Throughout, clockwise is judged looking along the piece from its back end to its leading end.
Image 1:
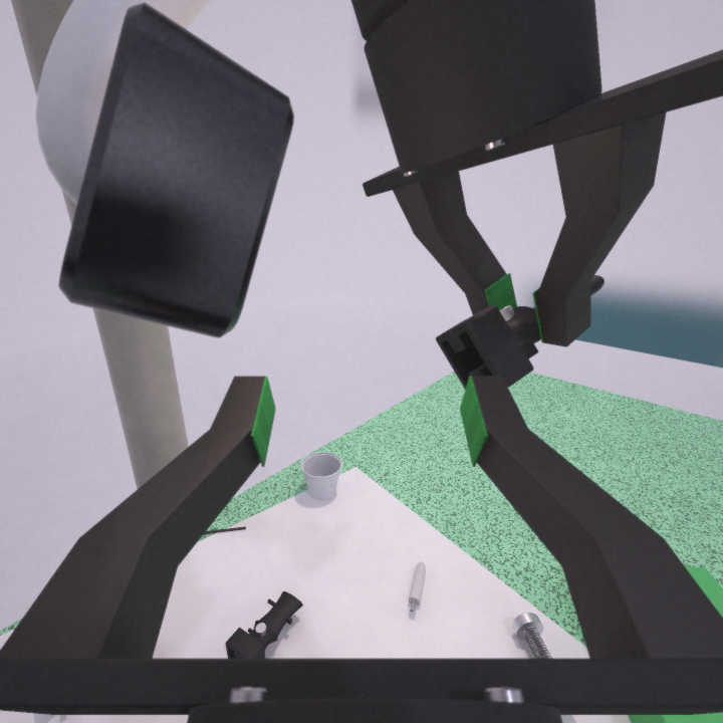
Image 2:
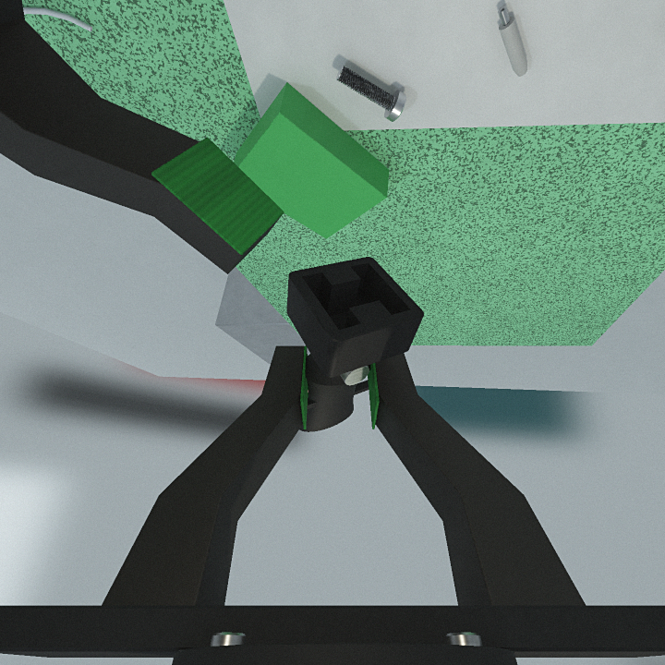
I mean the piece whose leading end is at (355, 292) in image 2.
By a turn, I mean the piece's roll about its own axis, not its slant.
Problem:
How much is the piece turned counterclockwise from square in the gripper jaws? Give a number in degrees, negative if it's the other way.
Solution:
-28
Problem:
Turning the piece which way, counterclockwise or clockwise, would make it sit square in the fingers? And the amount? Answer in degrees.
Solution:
28° counterclockwise
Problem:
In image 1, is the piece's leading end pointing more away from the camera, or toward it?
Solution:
Toward
